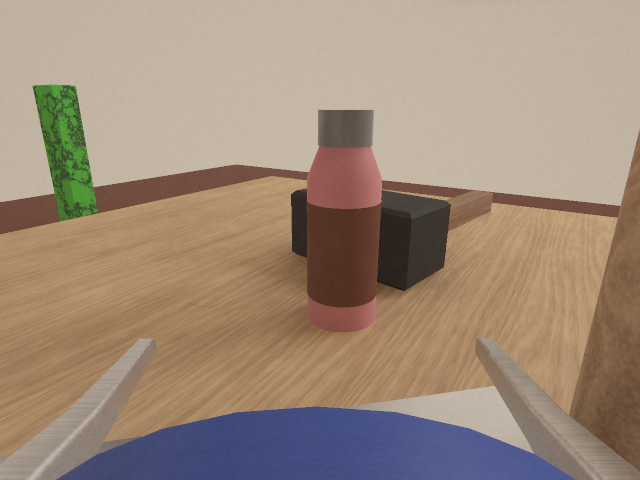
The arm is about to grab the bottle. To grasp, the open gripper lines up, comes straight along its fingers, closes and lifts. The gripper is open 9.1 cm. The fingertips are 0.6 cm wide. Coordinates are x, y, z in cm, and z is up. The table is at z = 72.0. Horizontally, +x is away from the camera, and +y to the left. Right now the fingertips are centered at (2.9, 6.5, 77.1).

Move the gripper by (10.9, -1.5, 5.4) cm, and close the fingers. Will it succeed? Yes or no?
Yes
